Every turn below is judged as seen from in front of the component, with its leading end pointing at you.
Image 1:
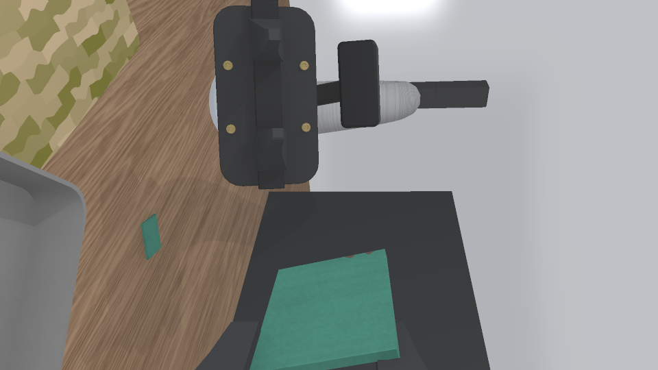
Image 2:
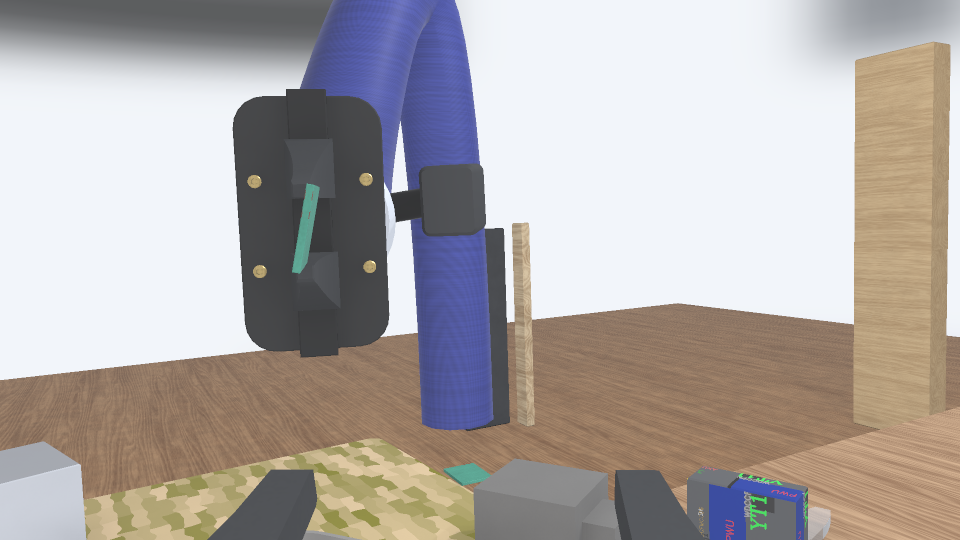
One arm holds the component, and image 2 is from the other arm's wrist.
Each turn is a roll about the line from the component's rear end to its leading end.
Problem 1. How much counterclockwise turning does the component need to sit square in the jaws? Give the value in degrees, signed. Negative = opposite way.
+12.1

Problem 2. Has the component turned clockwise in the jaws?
Yes
